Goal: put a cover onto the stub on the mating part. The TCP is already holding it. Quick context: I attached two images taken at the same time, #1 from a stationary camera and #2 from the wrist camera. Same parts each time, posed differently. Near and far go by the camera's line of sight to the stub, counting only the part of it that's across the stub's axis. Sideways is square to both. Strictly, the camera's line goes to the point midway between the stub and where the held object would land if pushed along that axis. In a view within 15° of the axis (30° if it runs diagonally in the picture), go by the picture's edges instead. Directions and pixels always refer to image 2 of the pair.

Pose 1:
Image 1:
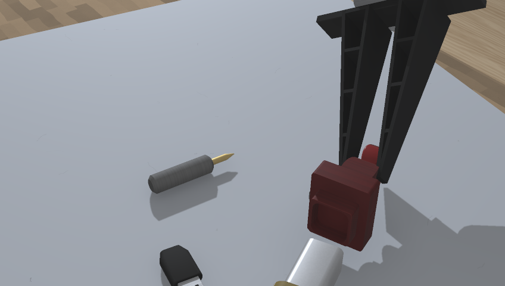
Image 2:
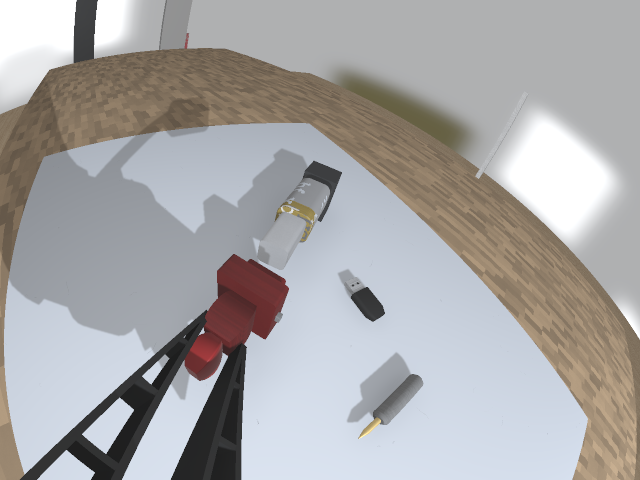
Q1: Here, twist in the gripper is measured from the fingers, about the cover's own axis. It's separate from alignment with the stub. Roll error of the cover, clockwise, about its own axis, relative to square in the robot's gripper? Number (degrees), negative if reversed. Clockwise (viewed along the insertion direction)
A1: -27
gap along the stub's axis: 2.14 cm

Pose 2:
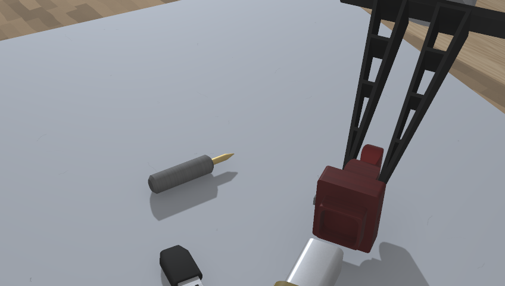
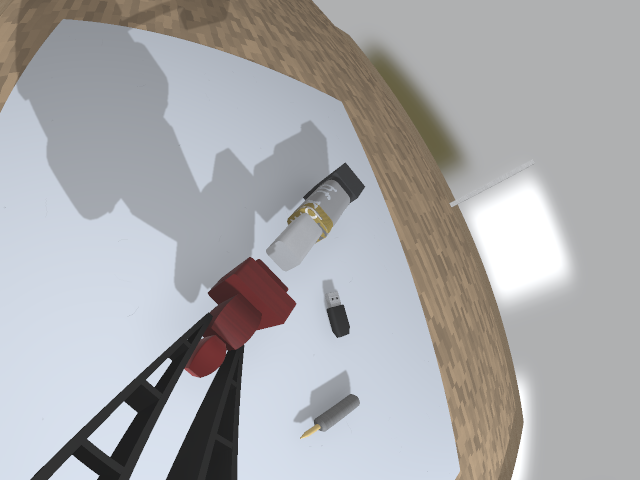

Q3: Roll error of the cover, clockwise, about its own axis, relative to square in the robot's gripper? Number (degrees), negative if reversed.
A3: 0

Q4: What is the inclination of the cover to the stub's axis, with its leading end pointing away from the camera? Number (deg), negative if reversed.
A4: 0
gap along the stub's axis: 2.17 cm
